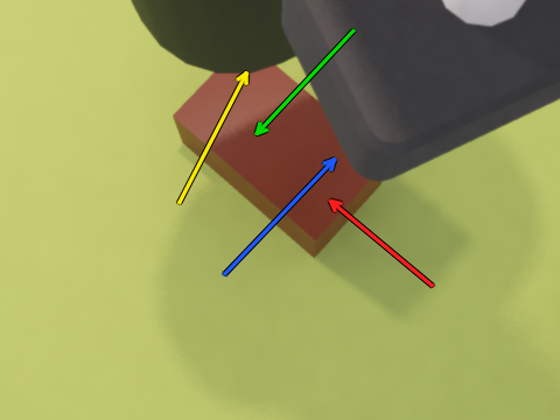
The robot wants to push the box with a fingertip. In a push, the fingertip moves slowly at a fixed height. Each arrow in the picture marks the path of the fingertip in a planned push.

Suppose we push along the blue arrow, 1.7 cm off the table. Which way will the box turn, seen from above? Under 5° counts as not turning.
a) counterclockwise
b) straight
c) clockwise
a
